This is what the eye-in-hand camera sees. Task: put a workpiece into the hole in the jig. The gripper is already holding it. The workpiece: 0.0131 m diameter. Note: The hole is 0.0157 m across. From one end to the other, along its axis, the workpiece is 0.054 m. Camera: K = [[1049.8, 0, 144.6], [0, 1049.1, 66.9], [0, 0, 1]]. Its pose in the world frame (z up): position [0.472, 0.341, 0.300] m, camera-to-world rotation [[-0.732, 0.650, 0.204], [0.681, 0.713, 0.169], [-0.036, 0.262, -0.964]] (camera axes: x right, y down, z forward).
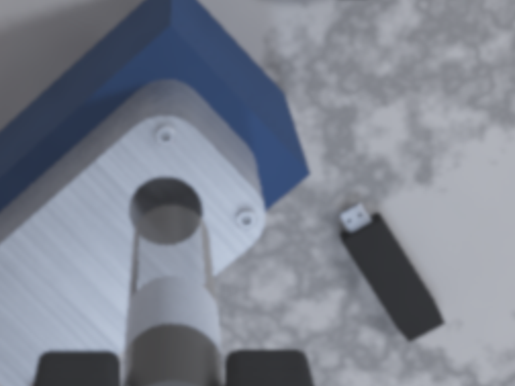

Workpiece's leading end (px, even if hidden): (171, 238)
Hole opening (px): (165, 211)
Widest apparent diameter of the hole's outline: 75 px
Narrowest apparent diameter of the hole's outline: 69 px
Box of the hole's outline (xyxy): [128, 176, 203, 245]
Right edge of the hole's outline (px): (203, 212)
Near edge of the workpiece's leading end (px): (172, 206)
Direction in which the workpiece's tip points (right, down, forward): [0.02, -0.26, 0.96]
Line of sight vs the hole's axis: 23°
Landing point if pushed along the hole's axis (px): (173, 153)
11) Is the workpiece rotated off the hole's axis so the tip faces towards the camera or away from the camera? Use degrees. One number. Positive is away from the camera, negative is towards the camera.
0
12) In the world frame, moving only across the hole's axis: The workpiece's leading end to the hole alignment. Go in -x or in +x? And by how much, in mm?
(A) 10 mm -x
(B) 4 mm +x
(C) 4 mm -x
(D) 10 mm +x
D
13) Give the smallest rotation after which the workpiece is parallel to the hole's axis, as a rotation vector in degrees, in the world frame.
[1, 1, 0]
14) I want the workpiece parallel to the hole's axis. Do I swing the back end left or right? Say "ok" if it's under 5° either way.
ok
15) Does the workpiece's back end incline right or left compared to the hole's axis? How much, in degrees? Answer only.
Right, 1°
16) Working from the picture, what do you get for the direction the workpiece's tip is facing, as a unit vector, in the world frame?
[0.01, -0.01, -1.00]
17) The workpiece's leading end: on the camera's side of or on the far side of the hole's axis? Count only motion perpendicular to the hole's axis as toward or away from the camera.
Camera's side
